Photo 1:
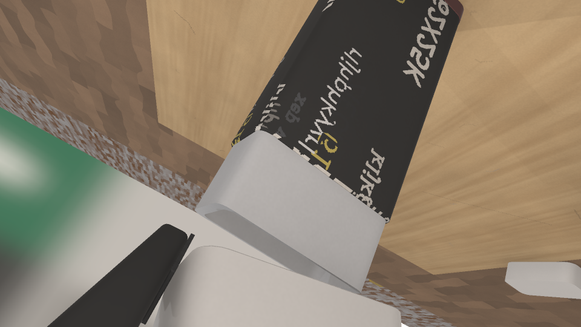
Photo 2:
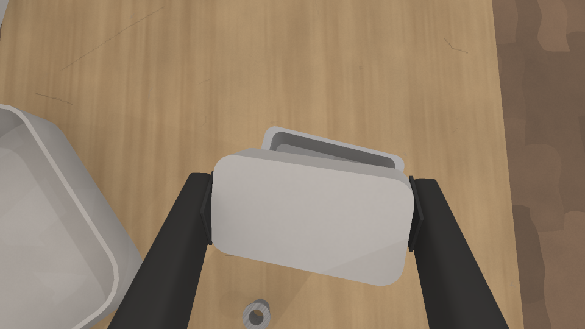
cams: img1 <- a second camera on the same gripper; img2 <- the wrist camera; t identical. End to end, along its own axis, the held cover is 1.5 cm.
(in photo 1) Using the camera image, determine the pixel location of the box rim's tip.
(276, 251)
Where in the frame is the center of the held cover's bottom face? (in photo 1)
(285, 296)
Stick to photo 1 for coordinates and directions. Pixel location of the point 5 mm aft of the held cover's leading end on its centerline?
(283, 318)
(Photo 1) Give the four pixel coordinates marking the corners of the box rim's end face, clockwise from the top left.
(191, 210), (218, 201), (365, 294), (318, 287)
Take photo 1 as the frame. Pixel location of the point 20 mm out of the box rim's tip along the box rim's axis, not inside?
(241, 326)
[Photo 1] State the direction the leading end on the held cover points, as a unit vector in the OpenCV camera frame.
[0.11, -0.77, 0.63]
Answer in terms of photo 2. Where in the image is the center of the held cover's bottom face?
(315, 203)
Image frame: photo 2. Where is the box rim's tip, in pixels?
(328, 173)
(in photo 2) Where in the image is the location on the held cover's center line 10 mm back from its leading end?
(308, 213)
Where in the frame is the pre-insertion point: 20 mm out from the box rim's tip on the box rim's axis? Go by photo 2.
(333, 164)
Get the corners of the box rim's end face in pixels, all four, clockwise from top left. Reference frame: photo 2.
(267, 124), (406, 157), (391, 225), (249, 189)
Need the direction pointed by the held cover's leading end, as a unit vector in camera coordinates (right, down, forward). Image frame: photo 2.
[0.24, -0.16, 0.96]
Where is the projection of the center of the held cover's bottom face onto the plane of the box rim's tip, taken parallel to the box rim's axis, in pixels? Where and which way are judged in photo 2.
(314, 204)
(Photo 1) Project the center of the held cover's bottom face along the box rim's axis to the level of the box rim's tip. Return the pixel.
(303, 255)
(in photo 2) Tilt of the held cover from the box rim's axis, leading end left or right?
right
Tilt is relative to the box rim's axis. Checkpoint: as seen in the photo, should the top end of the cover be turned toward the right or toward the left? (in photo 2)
right
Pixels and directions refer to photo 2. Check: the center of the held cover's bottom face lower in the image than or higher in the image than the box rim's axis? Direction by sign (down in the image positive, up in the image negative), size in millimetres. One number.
9.9
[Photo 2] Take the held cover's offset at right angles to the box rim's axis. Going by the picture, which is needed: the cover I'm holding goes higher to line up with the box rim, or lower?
higher
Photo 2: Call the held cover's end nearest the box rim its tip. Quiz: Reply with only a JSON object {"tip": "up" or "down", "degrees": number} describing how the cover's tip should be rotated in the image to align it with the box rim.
{"tip": "down", "degrees": 17}
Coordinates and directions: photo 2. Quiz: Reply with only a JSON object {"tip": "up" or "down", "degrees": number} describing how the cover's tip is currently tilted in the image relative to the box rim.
{"tip": "up", "degrees": 17}
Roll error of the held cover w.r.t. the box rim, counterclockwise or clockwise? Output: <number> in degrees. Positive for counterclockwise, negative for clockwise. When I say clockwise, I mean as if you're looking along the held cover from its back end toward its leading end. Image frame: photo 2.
6
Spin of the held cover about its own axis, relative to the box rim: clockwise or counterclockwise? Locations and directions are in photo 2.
counterclockwise
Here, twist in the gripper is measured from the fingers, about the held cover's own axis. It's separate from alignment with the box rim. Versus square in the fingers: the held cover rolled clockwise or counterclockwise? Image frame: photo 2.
clockwise
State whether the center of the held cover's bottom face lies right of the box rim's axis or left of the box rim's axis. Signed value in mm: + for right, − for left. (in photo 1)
6.6
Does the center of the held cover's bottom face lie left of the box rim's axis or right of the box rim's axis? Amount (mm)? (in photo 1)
6.6 mm right
